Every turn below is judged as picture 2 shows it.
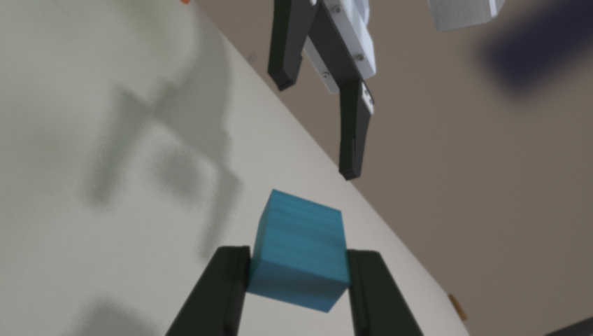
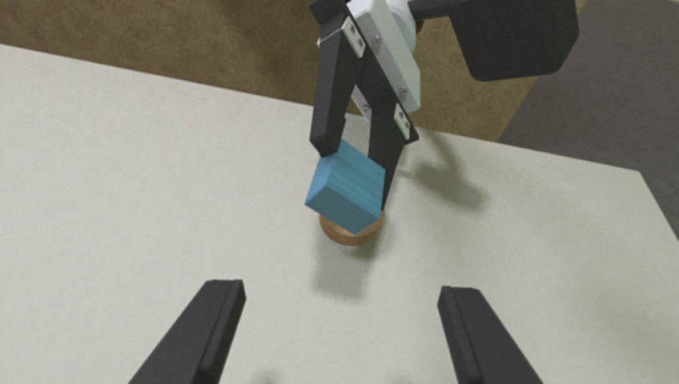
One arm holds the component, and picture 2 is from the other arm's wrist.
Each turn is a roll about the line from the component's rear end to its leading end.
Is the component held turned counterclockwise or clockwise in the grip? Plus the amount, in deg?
20° counterclockwise
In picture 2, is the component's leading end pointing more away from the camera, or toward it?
Toward
